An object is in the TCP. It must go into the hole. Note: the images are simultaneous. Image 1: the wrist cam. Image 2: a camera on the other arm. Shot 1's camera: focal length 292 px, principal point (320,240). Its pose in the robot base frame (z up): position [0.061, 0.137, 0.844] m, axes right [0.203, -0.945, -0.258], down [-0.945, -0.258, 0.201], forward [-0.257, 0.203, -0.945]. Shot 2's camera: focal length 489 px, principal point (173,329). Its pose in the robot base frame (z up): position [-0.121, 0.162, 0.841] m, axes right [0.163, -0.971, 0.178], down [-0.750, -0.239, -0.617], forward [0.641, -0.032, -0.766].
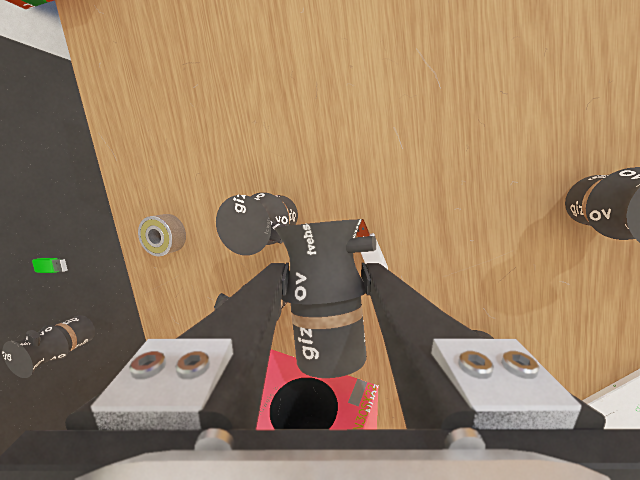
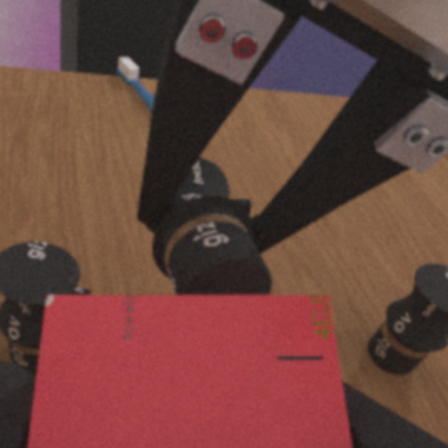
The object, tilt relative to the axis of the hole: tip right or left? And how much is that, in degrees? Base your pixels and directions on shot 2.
14.0° right
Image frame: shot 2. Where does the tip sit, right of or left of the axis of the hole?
Right
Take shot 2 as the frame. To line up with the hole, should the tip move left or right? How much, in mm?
9 mm left
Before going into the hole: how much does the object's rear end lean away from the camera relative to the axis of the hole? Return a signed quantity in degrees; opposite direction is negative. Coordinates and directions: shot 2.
19.4
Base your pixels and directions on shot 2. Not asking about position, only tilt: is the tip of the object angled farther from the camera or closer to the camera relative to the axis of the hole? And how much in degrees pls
19.4° closer
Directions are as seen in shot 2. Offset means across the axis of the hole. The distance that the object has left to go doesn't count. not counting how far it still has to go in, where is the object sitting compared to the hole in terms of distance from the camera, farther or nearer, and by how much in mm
farther, 11 mm
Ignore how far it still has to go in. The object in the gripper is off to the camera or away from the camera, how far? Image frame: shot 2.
Away from the camera, 11 mm.
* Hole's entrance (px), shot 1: (303,406)
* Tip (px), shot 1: (331,361)
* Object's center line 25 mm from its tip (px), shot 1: (325,301)
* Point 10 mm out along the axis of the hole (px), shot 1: (301,390)
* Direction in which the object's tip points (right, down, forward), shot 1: [0.10, 0.99, 0.02]
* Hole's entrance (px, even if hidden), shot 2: (198,344)
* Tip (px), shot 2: (227,296)
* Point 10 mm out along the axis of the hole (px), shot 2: (197,310)
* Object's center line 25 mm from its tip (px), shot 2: (206,249)
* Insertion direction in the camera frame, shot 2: [0.00, 0.91, -0.42]
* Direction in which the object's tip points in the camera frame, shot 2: [0.21, 0.68, -0.70]
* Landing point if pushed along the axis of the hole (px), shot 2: (230,358)
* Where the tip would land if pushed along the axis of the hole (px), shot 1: (333,394)
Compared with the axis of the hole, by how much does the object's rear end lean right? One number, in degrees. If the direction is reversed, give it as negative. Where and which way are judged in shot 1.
-0.7
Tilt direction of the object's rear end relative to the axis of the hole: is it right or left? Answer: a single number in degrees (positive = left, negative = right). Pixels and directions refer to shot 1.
0.7
